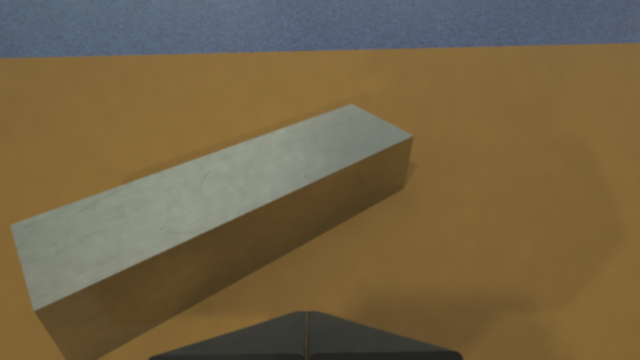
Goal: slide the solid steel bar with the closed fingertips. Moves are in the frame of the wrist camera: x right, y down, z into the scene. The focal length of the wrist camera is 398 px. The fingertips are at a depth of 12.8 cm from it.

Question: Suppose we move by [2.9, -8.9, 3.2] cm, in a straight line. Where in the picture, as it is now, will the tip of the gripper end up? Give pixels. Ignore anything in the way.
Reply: [382, 78]

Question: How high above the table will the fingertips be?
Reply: 6.2 cm

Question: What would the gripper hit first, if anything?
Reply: Nothing
